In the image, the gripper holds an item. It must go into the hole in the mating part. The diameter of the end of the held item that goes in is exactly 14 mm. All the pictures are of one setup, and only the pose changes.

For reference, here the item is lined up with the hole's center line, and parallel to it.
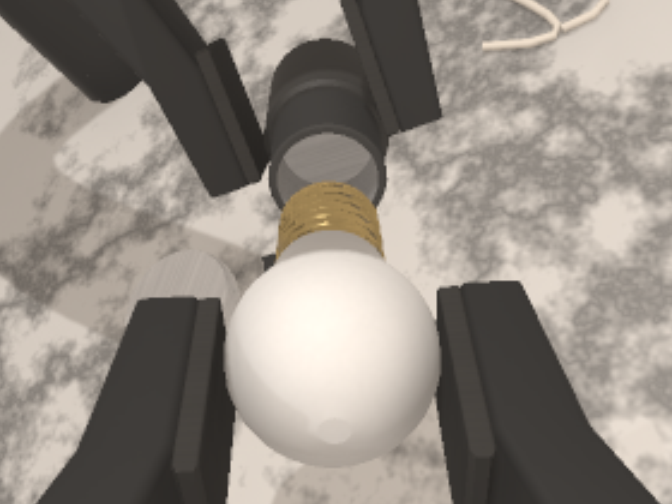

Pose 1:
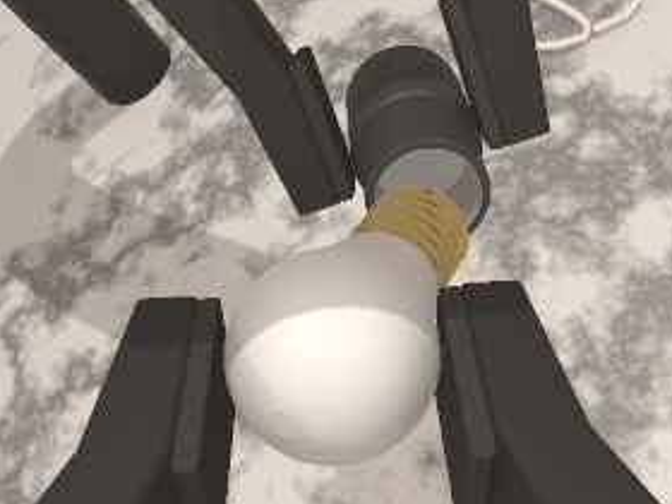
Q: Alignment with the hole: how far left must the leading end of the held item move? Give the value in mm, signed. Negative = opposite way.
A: -2
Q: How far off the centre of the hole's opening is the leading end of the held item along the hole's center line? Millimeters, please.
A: 8 mm

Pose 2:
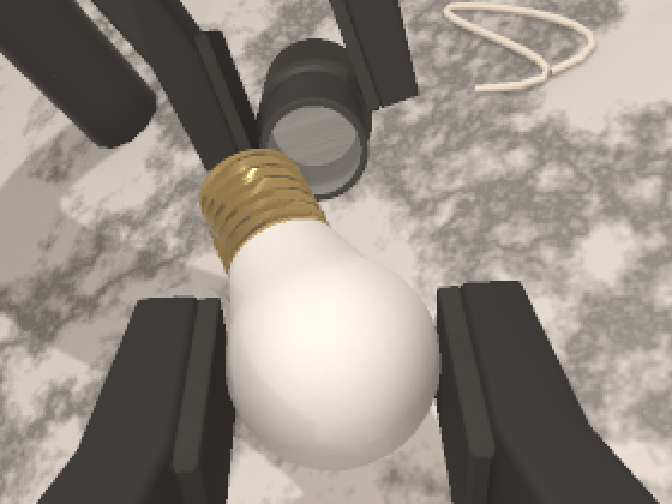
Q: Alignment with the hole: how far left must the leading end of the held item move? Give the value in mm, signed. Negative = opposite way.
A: -9
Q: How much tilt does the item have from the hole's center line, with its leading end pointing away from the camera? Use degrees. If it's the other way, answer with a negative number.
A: -18
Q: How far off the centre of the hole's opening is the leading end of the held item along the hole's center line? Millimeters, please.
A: 29 mm

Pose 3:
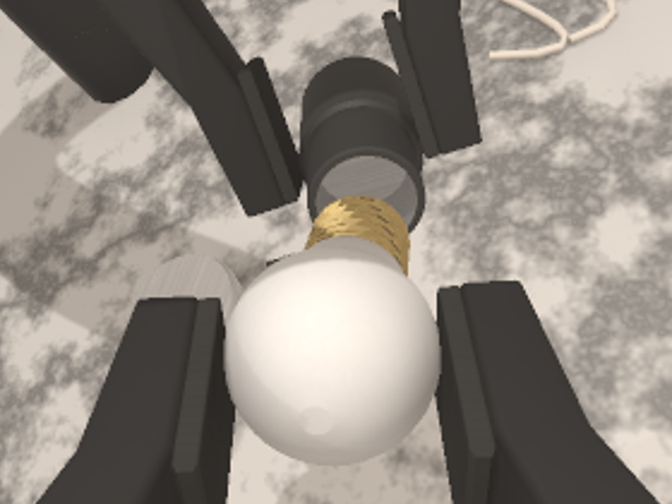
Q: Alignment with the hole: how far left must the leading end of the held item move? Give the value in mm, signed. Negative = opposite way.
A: -1
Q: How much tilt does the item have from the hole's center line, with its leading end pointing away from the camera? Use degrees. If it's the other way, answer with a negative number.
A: 6
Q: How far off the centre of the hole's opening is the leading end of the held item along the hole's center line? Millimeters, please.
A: 12 mm

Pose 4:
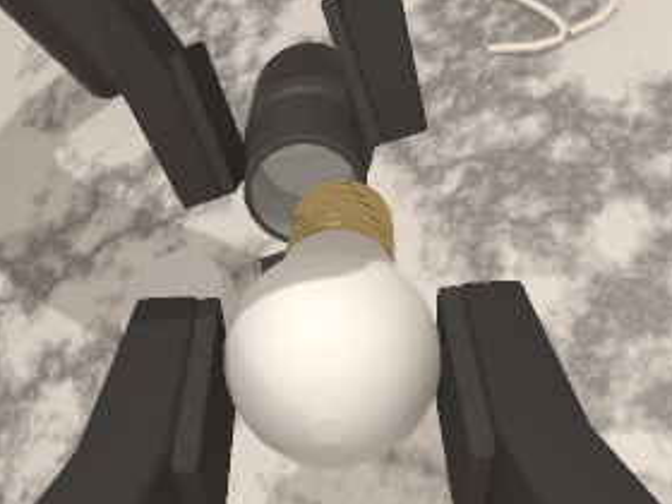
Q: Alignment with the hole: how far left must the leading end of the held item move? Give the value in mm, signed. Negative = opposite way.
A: 5
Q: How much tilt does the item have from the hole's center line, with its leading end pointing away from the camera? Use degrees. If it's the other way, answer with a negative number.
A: 0
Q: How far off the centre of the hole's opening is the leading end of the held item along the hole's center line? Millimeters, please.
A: 7 mm

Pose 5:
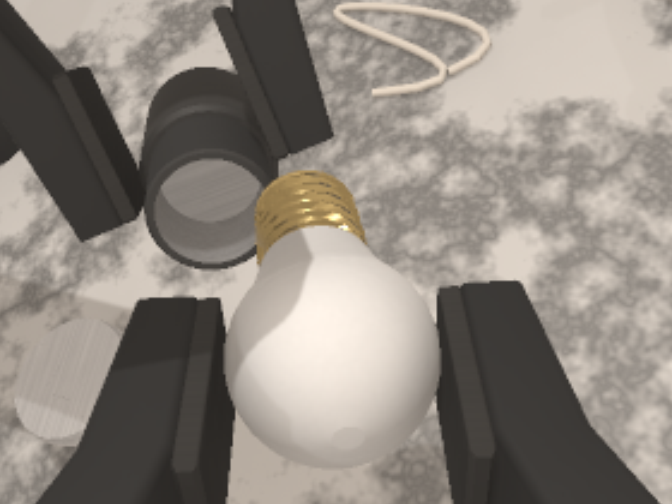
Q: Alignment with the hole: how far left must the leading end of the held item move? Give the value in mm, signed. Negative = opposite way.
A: 12
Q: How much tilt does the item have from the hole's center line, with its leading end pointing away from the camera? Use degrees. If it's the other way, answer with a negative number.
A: -9
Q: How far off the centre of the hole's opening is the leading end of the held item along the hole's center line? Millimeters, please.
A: 2 mm

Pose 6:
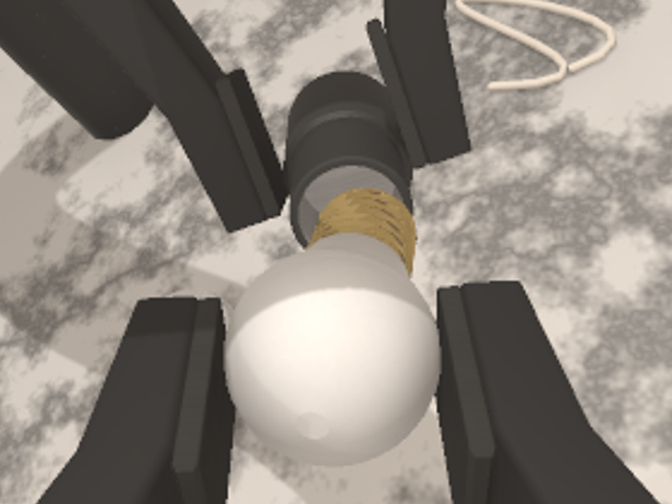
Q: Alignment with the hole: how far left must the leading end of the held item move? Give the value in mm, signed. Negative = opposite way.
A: 2
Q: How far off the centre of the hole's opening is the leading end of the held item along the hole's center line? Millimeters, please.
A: 6 mm

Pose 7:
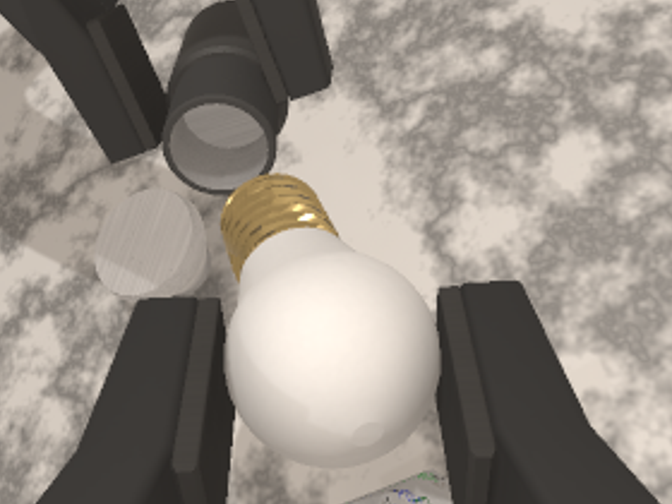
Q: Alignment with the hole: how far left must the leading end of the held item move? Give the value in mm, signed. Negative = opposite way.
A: 8
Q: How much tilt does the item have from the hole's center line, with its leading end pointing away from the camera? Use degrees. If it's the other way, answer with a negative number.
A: 3
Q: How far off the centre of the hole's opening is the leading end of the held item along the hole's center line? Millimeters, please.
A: 22 mm
